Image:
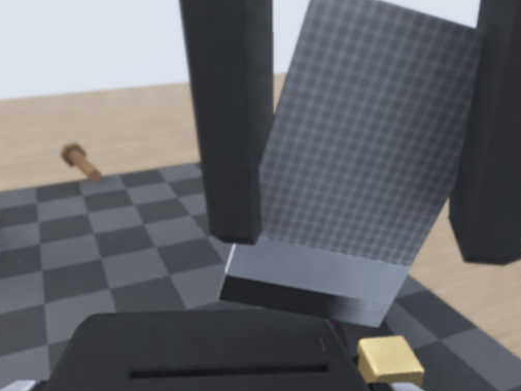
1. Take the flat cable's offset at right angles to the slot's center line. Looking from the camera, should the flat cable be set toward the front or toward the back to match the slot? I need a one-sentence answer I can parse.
It should be set toward the front.

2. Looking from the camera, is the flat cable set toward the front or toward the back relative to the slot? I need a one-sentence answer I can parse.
It is set toward the back.

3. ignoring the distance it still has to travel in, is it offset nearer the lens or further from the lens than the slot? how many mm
further from the lens, 9.9 mm

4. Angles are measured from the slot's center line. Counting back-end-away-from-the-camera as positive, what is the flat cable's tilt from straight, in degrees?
-15 degrees

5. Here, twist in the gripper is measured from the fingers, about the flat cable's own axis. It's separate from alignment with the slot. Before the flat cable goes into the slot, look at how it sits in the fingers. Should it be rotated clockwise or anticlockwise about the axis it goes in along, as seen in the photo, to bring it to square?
It should be rotated clockwise.

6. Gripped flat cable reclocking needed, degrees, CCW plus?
-18°

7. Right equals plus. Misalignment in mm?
8.1 mm

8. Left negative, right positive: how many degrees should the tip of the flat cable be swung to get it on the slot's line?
16°
